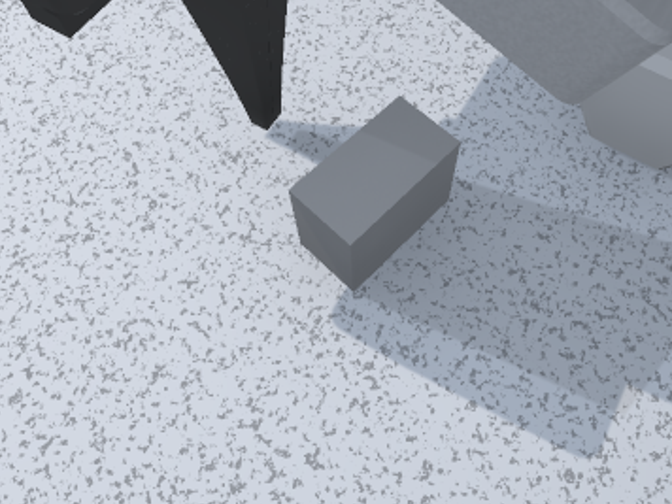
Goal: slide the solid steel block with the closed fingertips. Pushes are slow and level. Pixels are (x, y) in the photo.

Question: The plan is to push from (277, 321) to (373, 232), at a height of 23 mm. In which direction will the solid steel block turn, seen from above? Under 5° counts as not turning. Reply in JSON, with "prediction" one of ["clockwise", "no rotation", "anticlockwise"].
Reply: {"prediction": "anticlockwise"}
